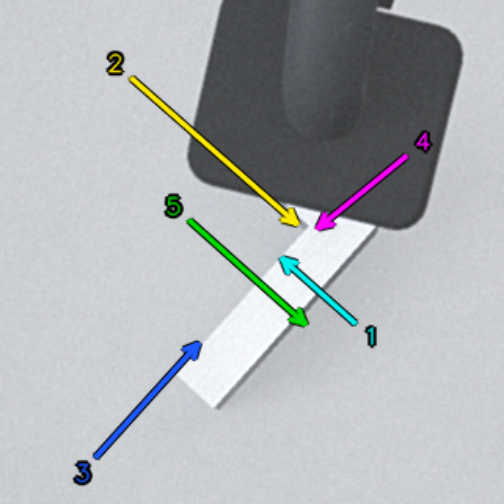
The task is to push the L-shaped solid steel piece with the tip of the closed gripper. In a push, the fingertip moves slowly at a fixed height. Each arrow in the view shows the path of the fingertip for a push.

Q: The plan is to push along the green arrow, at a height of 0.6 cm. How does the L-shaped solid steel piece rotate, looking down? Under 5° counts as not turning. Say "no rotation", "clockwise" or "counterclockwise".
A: counterclockwise
